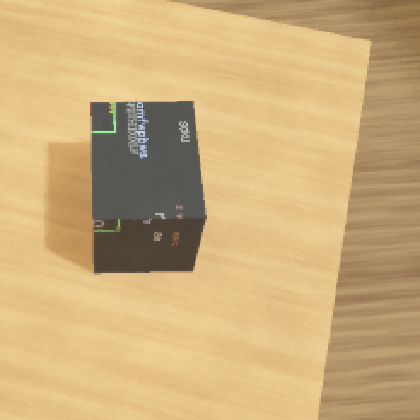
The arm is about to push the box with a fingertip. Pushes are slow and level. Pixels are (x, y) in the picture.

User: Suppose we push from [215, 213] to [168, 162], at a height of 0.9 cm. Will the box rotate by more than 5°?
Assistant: Yes.
